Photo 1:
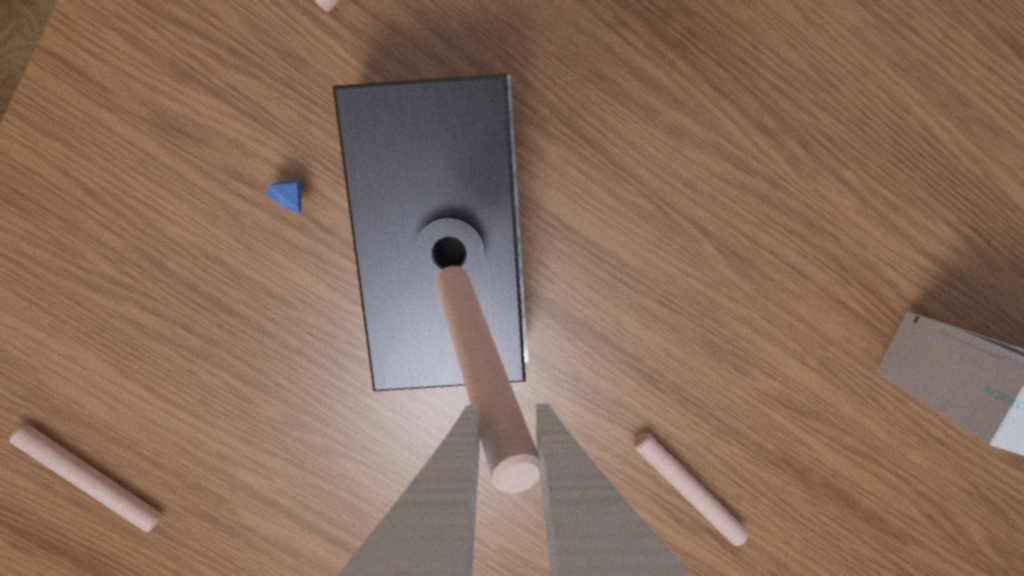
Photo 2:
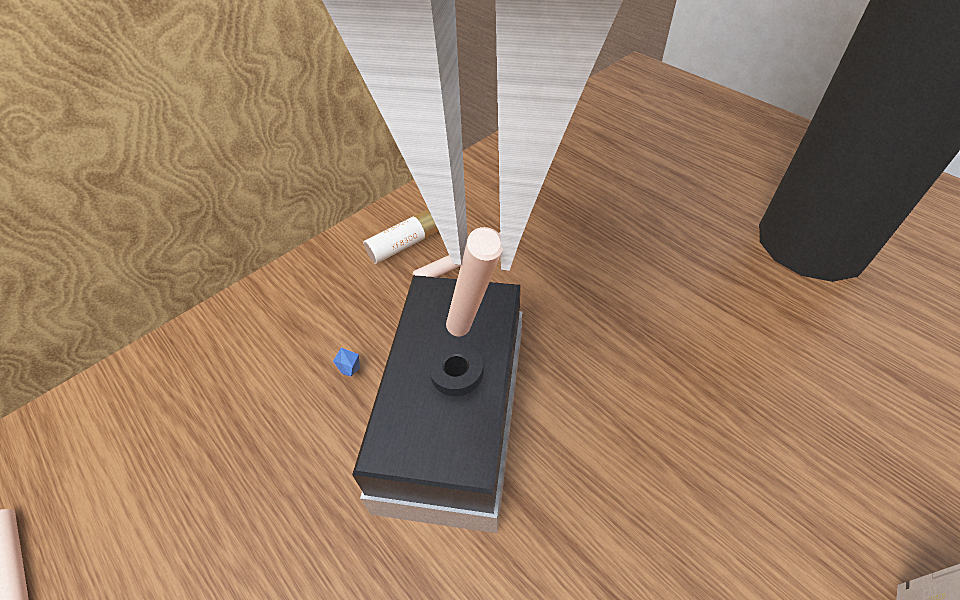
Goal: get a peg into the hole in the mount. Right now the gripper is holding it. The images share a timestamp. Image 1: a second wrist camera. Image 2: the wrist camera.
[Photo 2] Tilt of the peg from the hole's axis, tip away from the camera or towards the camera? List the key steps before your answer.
Tip at (458, 325)
50 mm back along its center line: (472, 281)
If it were straight, that would be at (448, 240)
The difference has a component of 36.1 px towards the camera
At about 2.13 px/mm, that's 36.1 / 2.13 = 16.9 mm
Its rear end leans asin(16.9 / 50) = 20° that way, so its tip points away from the camera
So: Away

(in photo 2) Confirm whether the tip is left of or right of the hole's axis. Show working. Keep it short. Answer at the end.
Tip at (458, 325), hole at (455, 365)
Gap along the axis ≈ 34.8 mm
Pushed straight in, it lands at (463, 368)
Its miss has a component of 6.8 px right
Scale that way ≈ 2.09 px/mm
Offset = 6.8 / 2.09 = 3.3 mm
So: Right

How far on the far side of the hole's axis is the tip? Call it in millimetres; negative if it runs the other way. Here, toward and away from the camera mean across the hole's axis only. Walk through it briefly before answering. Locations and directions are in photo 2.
Photo 2: tip at (458, 325), hole at (455, 365)
Photo 1: tip at (452, 279), hole at (449, 254)
Let g be the gap along the axis, d the offset away from photo 2's camera, and s the offset to the right in photo 2
s ≈ 3.2 mm
In photo 2 it looks 16.5 mm out along the axis: 0.53 g + 0.85 d - 0.01 s = 16.5
In photo 1 it looks 6.8 mm out along the axis: 0.21 g - 0.7 d - 0.68 s = 6.8
Solving: g = 34.9 mm, d = -2.3 mm
So: -2.3

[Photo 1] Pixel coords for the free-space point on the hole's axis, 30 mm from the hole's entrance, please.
(440, 272)

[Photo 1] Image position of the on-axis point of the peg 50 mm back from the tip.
(486, 382)

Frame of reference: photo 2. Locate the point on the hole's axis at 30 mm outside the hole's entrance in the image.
(451, 328)

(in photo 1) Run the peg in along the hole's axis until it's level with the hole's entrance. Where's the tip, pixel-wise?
(459, 257)
